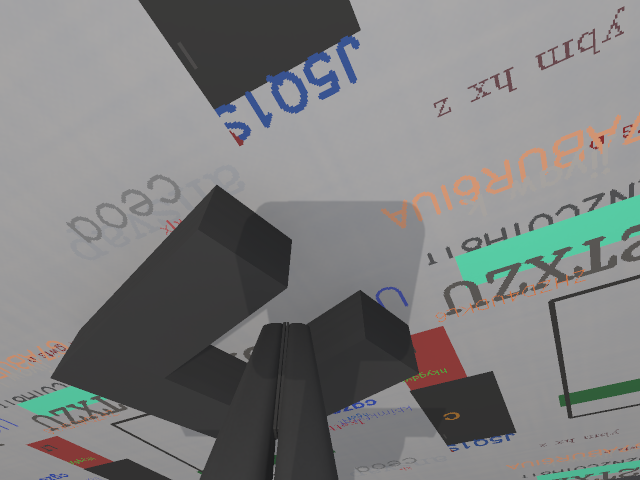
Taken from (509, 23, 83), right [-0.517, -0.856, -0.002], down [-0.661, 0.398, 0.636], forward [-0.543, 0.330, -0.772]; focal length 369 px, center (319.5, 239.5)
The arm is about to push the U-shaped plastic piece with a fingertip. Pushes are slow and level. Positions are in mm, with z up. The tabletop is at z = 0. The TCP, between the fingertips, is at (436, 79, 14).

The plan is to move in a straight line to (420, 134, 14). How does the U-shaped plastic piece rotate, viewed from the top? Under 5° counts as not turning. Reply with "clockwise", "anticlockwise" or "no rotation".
no rotation

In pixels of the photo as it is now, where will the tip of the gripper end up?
(190, 396)

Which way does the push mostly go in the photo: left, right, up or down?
left

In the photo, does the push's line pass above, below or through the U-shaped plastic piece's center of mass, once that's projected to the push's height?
Through it
